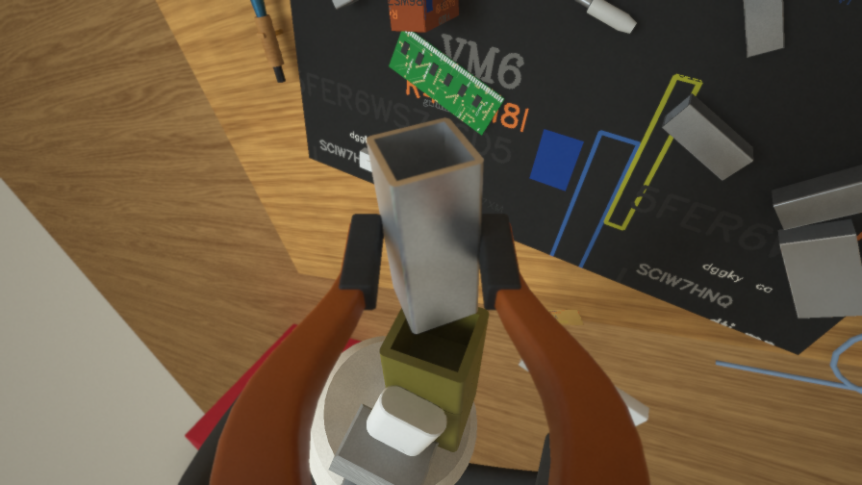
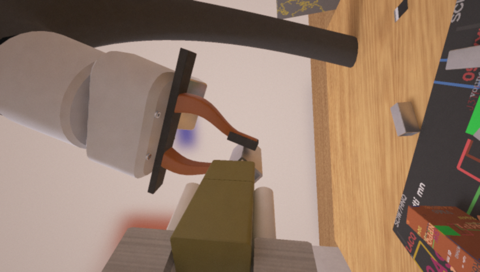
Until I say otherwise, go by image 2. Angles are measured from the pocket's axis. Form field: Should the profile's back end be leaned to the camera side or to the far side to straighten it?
The back end should be leaned 3.1° to the camera side.
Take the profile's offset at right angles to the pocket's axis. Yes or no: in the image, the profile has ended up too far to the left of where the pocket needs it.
No
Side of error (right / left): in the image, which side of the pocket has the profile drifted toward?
Right
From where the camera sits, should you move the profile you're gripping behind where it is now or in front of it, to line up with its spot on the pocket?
In front
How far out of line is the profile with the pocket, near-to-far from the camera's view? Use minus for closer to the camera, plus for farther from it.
+1.6 mm
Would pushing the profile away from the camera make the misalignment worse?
Yes
